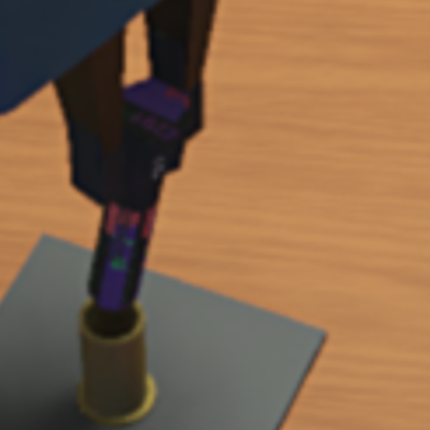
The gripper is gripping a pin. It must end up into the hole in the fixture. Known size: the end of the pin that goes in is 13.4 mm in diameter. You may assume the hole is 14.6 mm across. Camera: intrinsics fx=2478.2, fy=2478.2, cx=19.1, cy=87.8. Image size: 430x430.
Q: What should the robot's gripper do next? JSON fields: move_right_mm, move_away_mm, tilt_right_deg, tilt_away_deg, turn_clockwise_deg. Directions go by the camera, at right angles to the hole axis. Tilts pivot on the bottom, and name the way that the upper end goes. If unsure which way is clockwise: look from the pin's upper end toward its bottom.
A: {"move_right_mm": -0.9, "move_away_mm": 0.9, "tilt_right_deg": -9, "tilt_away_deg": 2, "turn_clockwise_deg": 0}
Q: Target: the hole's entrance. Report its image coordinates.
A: (111, 317)
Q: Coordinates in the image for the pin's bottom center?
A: (113, 289)
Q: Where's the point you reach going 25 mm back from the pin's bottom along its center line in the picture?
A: (125, 228)
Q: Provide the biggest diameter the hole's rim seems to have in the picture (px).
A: 56
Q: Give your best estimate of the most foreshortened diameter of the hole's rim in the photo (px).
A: 44
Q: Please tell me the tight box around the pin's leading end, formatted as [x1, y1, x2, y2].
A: [87, 268, 138, 310]
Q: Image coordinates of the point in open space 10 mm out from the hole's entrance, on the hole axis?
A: (109, 293)
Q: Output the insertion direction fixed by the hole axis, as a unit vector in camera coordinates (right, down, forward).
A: [0.06, 0.68, 0.73]
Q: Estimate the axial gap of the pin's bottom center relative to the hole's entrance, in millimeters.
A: 13
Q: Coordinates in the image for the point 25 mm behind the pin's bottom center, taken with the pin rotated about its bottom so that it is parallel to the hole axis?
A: (109, 226)
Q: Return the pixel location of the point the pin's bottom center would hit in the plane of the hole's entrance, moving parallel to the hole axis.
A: (114, 319)
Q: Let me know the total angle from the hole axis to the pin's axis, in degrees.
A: 9.5
